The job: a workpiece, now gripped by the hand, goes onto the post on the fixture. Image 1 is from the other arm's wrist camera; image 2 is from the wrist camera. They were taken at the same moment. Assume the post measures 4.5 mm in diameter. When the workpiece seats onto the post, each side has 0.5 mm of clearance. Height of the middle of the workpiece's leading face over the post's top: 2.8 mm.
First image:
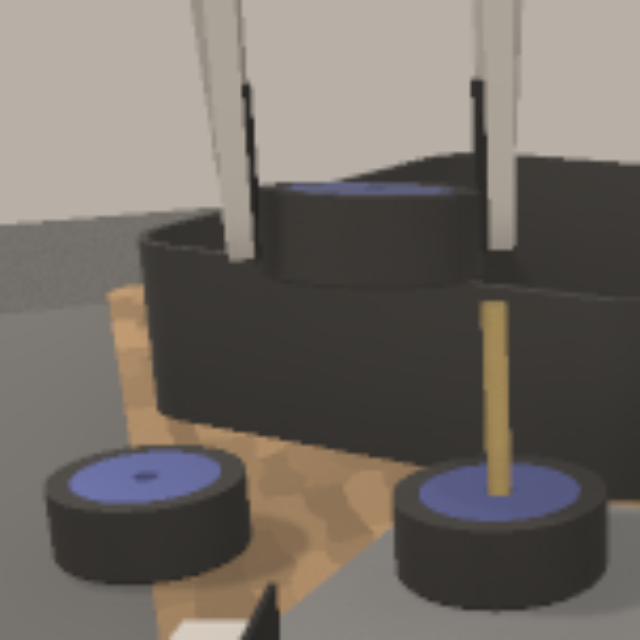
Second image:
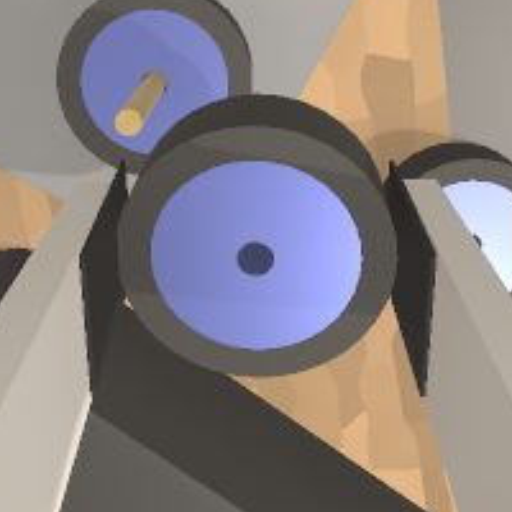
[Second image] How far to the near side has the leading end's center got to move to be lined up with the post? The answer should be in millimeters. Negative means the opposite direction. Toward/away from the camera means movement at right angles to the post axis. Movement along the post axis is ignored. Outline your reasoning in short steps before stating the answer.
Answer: The second image: leading end at (260, 211), post at (128, 122)
The first image: leading end at (371, 276), post at (493, 303)
Let g be the gap along the axis, d the offset away from the second image's camera, and s the offset to the right in the second image
s ≈ 24.2 mm
In the second image it looks 0.4 mm out along the axis: 0.27 g + 0.9 d - 0.33 s = 0.4
In the first image it looks 5.7 mm out along the axis: 0.97 g + 0.24 d + 0.04 s = 5.7
Solving: g = 2.8 mm, d = 8.5 mm
=> 8.5
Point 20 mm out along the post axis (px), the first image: (490, 192)
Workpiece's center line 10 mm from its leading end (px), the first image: (370, 221)
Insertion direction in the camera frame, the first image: [0.01, 0.93, 0.37]
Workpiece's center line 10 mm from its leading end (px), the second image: (257, 240)
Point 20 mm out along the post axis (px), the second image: (106, 155)
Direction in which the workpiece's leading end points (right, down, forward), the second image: [0.05, -0.33, 0.94]
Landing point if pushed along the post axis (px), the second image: (260, 205)
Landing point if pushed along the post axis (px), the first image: (371, 291)
